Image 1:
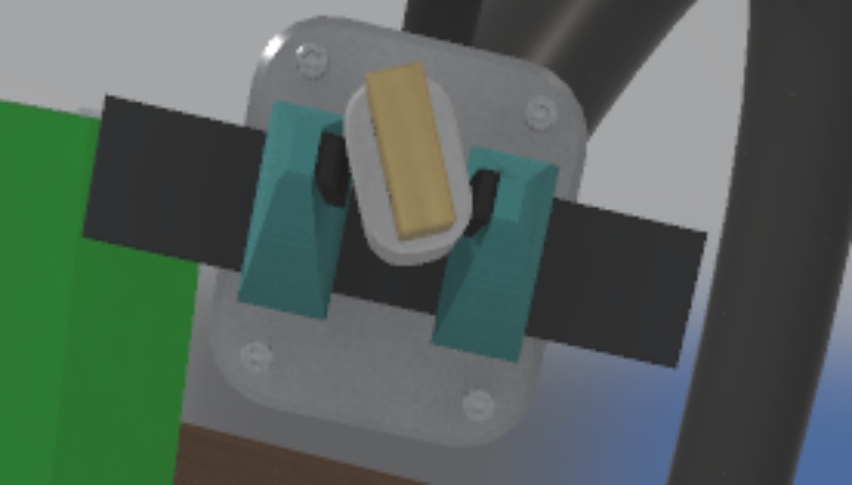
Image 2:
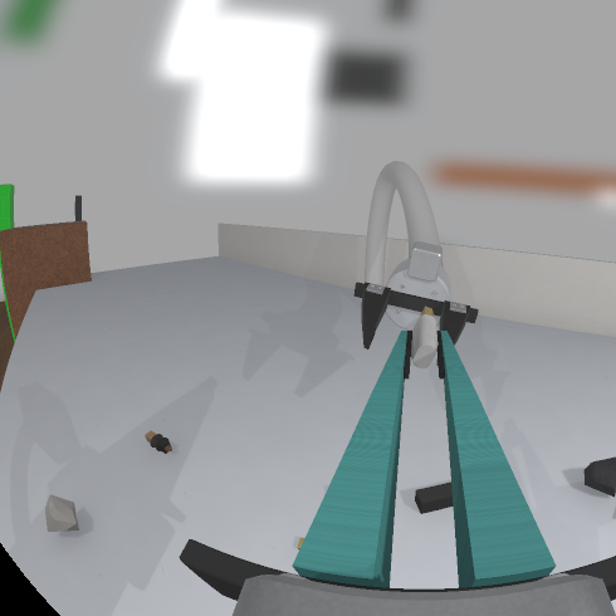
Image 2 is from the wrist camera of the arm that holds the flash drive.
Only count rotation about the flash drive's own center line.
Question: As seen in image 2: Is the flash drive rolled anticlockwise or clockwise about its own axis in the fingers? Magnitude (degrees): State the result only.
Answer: clockwise, 25°
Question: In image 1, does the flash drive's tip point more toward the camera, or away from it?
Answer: toward
